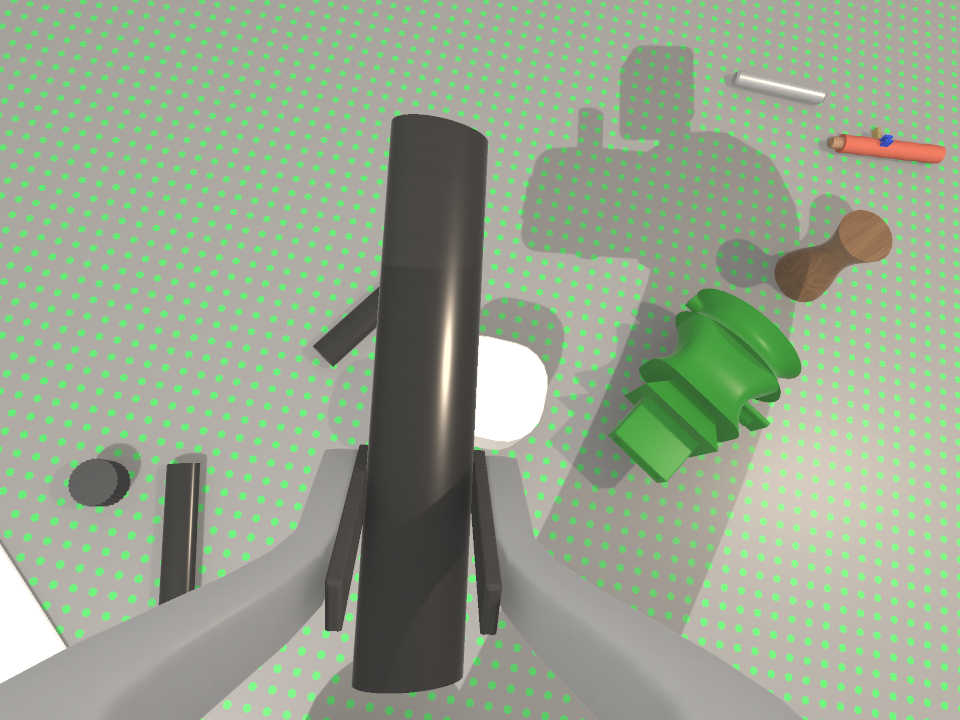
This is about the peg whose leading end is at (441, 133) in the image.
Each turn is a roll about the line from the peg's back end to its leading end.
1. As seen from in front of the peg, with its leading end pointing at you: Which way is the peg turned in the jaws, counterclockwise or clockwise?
counterclockwise
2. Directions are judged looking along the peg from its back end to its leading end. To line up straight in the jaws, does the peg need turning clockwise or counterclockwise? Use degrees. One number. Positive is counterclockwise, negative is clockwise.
22.1
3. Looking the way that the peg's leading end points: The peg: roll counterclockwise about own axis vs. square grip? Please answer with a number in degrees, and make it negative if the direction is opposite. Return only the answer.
-22.1
